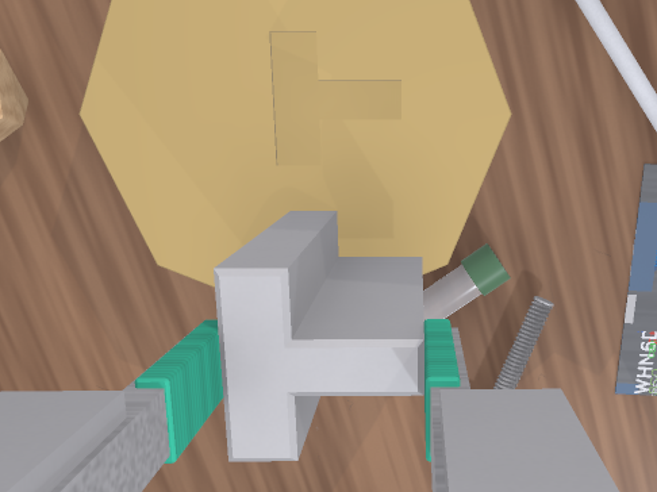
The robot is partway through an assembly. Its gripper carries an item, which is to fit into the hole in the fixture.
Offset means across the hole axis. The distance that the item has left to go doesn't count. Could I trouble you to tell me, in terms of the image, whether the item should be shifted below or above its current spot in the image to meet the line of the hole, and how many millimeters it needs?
Above, 49.1 mm

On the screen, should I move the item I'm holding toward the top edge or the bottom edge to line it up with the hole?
top

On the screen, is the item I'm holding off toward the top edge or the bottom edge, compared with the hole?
bottom

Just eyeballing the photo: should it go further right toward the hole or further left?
It should go further left.

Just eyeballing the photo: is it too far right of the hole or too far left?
It's too far right.
